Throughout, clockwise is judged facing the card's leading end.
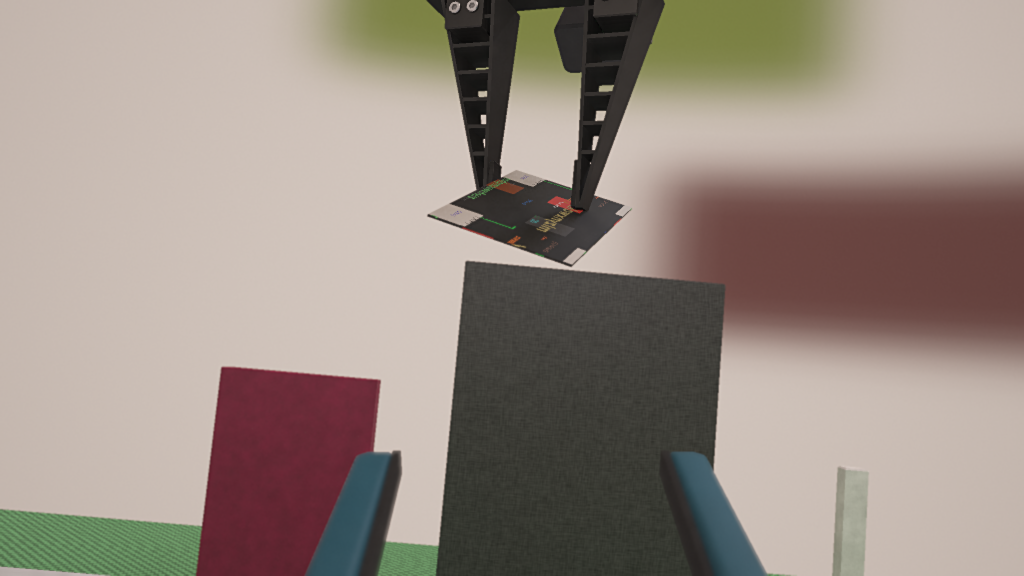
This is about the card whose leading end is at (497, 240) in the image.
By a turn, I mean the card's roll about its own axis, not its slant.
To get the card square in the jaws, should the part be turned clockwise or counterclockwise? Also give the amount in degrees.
18° counterclockwise
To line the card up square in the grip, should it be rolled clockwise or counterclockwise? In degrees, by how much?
18° counterclockwise
